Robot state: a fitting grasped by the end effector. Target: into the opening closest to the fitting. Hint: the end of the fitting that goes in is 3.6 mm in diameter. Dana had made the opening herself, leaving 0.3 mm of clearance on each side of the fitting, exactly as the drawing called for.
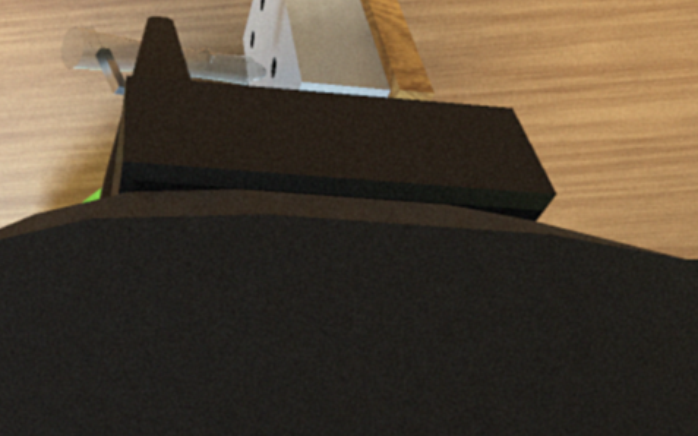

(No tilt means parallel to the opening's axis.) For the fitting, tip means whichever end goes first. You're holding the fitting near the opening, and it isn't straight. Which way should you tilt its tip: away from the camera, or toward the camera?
toward

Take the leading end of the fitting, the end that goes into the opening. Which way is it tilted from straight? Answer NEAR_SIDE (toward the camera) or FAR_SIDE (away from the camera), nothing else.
FAR_SIDE

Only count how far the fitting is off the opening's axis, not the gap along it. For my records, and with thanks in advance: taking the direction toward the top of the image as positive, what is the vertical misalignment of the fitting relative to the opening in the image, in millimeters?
-1.2 mm

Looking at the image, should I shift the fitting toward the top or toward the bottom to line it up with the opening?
Shift it toward the top of the image.

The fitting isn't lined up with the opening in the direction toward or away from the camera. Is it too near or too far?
Too far

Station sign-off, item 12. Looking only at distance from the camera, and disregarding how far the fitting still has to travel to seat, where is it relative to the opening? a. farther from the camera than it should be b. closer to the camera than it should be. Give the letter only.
a

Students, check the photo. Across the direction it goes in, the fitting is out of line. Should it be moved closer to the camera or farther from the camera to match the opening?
Closer

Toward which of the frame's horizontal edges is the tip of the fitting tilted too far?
Toward the bottom edge
